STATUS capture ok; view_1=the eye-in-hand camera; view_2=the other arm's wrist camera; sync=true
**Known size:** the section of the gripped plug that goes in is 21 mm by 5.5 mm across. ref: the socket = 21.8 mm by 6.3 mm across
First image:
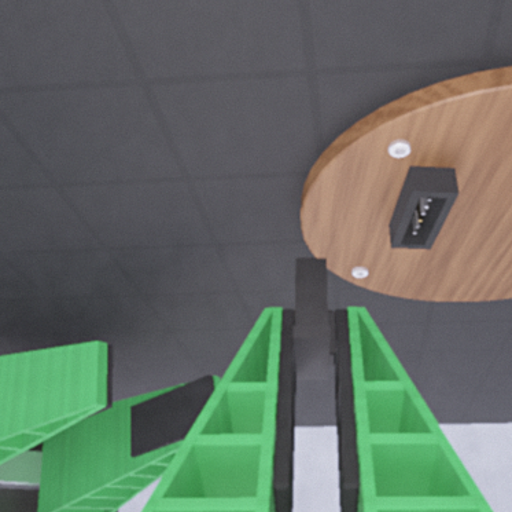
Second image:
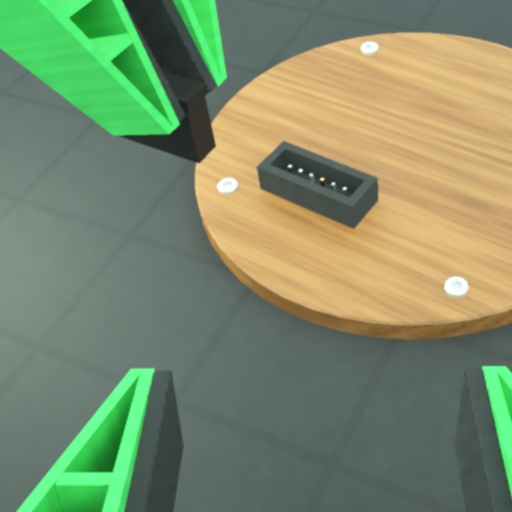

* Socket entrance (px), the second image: (316, 172)
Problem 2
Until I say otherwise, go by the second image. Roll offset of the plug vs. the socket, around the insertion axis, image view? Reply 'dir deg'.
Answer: ccw 5
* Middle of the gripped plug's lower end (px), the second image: (164, 141)
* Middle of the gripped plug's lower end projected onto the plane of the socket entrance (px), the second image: (187, 225)
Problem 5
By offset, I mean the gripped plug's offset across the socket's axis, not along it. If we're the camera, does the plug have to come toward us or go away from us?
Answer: away from us
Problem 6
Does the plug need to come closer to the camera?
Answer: No.
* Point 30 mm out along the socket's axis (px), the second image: (304, 61)
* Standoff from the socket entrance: 23.7 mm
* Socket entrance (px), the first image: (422, 222)
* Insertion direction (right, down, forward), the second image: [0.08, 0.70, 0.71]
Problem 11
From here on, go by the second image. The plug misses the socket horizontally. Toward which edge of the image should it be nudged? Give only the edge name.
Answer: right
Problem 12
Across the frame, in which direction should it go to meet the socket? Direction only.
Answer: right
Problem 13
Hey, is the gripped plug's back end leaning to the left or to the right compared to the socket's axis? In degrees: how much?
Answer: 0°
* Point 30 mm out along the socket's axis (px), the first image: (437, 345)
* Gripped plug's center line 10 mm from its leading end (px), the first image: (311, 333)
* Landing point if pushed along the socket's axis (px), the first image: (311, 182)
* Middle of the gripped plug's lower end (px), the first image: (311, 283)
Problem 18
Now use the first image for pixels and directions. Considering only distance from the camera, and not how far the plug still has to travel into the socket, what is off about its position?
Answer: It is too close to the camera
